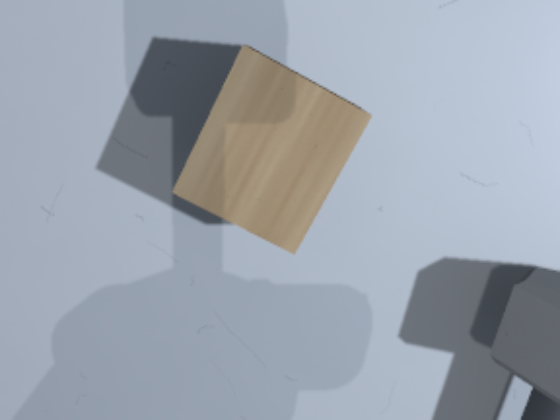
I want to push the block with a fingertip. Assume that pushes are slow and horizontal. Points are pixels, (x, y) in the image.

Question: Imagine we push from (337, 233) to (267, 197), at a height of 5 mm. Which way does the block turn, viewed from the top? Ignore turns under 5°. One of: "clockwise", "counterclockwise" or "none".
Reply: clockwise
